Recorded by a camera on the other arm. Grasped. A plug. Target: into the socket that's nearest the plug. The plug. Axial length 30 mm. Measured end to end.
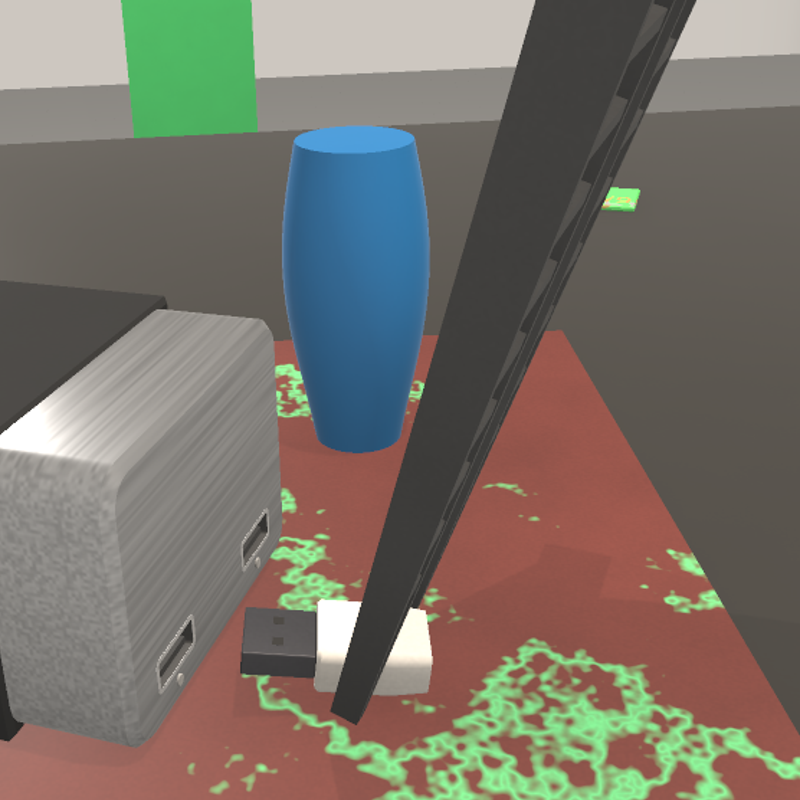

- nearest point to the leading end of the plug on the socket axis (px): (229, 664)
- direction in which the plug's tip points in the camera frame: [-1.00, -0.07, -0.04]
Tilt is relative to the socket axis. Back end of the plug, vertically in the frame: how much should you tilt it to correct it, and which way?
7°, down
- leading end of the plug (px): (242, 639)
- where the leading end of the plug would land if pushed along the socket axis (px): (190, 629)
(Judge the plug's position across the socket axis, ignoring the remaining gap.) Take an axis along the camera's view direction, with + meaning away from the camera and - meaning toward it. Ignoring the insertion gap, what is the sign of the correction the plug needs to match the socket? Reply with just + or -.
-
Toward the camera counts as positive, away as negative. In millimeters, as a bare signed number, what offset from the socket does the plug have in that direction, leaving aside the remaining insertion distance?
-3.9
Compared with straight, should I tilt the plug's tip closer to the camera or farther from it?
Farther from the camera.
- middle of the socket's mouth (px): (176, 653)
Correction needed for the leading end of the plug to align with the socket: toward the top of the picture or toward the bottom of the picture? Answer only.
down
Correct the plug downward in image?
Yes
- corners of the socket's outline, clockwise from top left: (191, 618), (193, 642), (161, 690), (158, 665)
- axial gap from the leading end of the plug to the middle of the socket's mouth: 9.3 mm
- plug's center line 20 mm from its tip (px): (364, 647)
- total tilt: 20°
